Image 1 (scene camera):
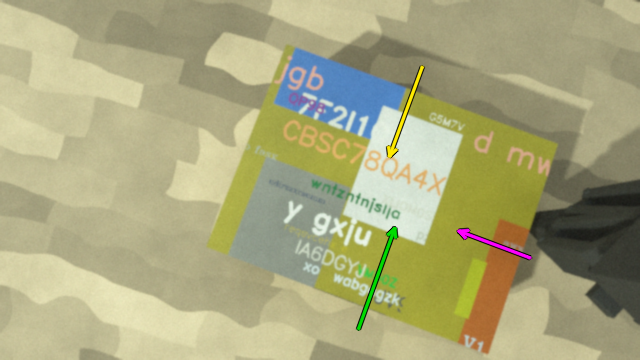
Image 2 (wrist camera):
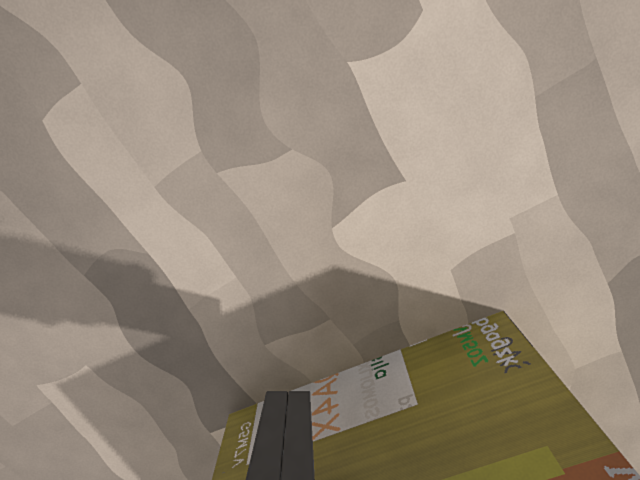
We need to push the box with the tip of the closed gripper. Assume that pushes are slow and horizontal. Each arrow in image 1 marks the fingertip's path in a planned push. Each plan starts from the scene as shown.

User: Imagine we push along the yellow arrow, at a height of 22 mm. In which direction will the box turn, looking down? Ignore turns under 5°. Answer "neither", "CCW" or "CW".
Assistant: neither

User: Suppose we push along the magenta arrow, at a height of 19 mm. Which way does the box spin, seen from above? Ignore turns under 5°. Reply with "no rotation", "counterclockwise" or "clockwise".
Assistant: no rotation
